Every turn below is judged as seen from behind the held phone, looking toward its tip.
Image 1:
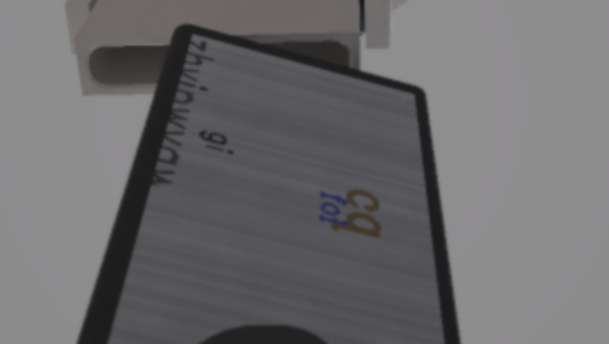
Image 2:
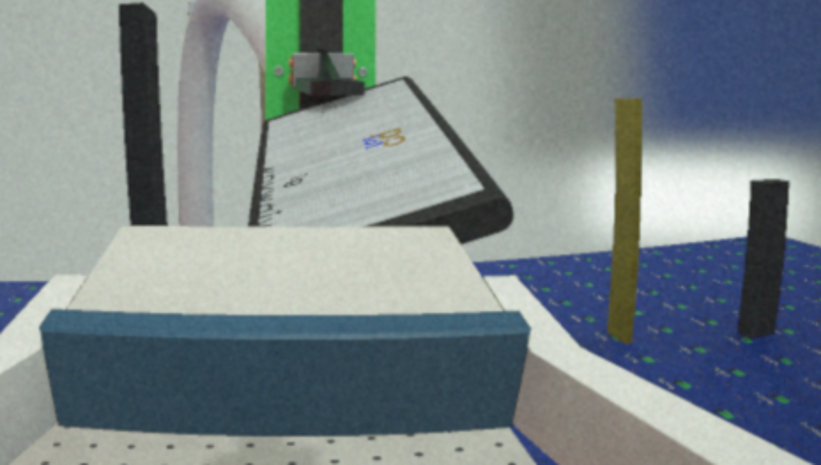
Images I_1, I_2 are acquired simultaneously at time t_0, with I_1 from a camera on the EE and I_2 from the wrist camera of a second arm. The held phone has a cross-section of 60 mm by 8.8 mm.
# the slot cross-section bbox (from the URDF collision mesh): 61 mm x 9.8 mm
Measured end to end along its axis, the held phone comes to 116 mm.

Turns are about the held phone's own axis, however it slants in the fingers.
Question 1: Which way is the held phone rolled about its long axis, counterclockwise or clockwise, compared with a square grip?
clockwise
